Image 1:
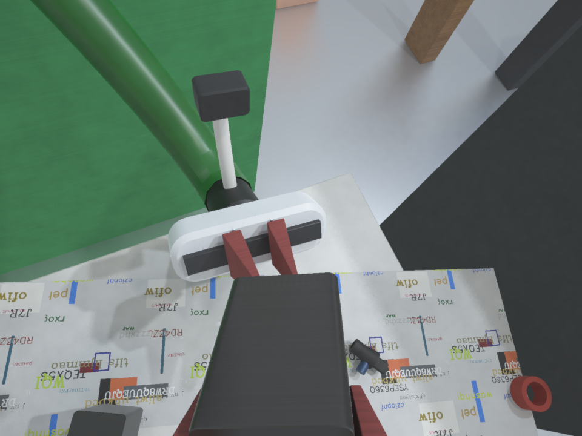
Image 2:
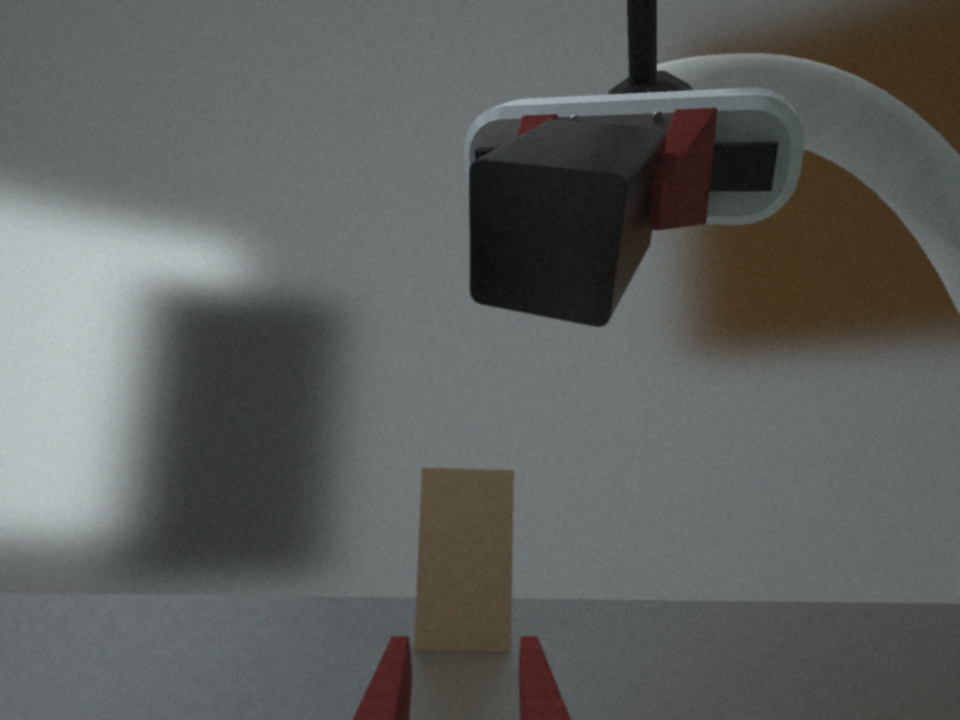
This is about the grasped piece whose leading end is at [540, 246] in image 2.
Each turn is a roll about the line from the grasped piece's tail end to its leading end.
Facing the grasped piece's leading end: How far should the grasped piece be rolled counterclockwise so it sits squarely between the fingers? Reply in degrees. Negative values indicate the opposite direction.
6

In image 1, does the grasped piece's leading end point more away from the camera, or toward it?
away

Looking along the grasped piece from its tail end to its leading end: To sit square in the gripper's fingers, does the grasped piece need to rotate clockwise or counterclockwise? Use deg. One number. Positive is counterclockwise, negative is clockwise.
-6
